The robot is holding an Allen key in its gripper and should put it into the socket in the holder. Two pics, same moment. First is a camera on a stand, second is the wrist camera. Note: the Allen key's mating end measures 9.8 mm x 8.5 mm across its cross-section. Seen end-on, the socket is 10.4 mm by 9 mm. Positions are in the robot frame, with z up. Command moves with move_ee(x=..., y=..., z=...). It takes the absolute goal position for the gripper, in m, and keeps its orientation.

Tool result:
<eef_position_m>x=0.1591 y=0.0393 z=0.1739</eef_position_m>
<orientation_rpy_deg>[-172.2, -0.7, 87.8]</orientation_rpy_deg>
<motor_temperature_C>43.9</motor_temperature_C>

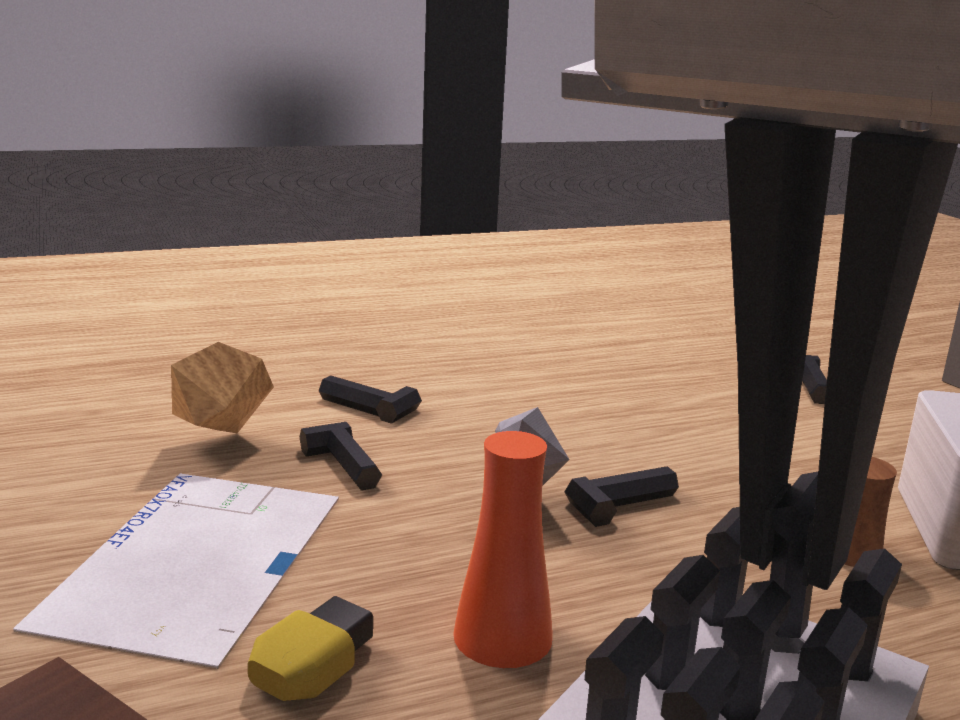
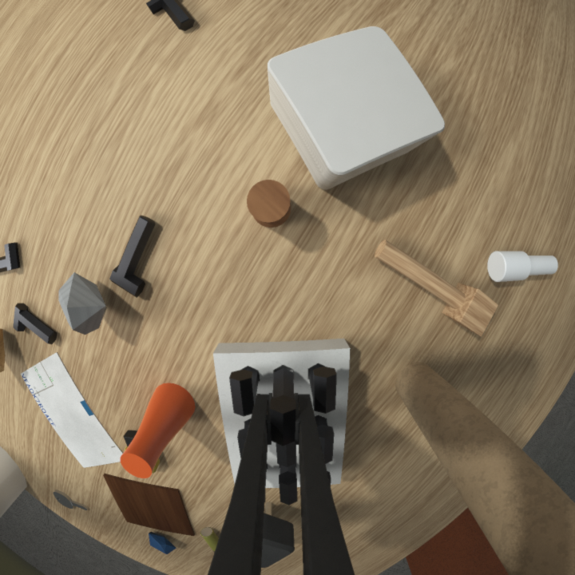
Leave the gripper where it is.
move_ee(x=0.1591, y=0.0393, z=0.1739)
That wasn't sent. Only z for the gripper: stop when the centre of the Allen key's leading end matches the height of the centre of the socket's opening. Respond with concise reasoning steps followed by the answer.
Now at x=0.1591 y=0.0393 z=0.1739
Move by x=0.0000 y=0.0000 z=-0.0031
x: 0.1591 + 0.0000 = 0.1591
y: 0.0393 + 0.0000 = 0.0393
z: 0.1739 - 0.0031 = 0.1708
So: move_ee(x=0.1591, y=0.0393, z=0.1708)
